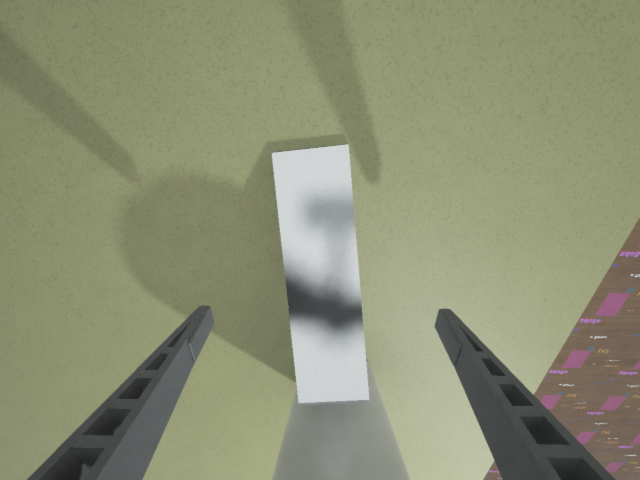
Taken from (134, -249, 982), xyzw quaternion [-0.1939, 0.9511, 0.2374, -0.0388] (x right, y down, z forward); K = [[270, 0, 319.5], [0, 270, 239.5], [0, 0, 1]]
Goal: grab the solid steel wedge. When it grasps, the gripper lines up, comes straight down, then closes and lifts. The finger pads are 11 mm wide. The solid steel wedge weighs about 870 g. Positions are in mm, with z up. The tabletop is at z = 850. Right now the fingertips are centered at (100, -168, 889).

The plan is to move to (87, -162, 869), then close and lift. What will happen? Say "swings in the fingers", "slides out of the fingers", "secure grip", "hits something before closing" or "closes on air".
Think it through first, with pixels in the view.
Open fingertips: (247, 302) and (436, 305)
Their height above the table: 19 mm
Way in: clear.
The fingers overlap it by 19 mm from their tips.
Width at the pads: 36 mm
Once gripped, the pads press on it about 5° from head-on.
Weight: about 870 g
Center of mass: (325, 297), 3 mm horizontally from the middle of where it's gripped
The pads can hold that.
Answer: secure grip

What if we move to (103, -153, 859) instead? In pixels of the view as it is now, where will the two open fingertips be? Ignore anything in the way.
(221, 294) and (397, 296)

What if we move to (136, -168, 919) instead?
(73, 346) and (376, 350)

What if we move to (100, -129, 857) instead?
(218, 321) and (381, 323)

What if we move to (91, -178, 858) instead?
(252, 265) and (439, 267)

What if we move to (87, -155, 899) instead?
(225, 358) and (451, 362)

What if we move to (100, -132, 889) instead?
(197, 362) and (395, 366)
